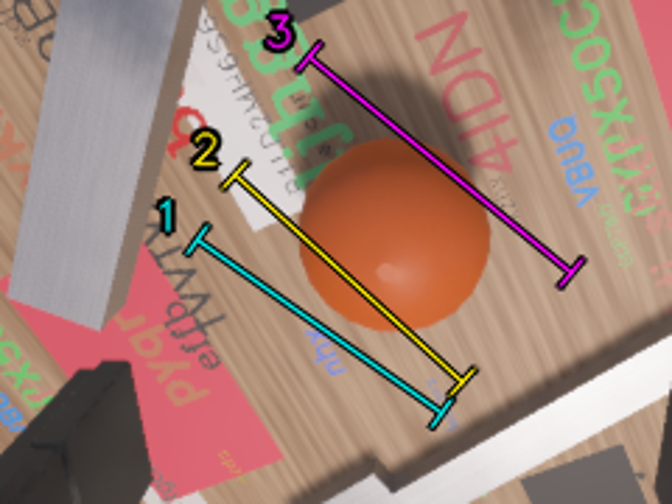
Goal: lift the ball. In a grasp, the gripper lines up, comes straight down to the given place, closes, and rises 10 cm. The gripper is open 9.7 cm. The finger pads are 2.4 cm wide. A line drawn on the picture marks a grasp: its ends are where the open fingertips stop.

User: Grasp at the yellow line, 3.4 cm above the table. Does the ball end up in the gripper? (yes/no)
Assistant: yes
